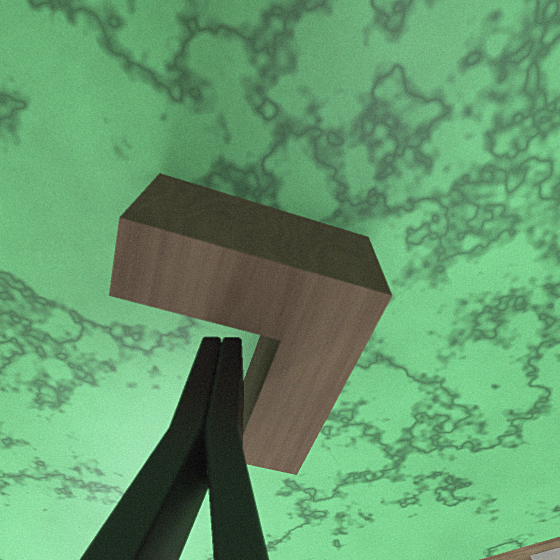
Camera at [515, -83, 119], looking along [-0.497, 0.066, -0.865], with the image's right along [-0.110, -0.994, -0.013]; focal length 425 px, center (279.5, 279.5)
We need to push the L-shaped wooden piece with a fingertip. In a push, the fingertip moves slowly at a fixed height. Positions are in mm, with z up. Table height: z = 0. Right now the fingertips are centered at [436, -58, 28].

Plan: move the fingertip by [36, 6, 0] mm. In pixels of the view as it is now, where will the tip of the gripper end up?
[172, 255]

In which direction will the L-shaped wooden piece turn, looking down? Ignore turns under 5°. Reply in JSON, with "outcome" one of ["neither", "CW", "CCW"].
{"outcome": "CW"}
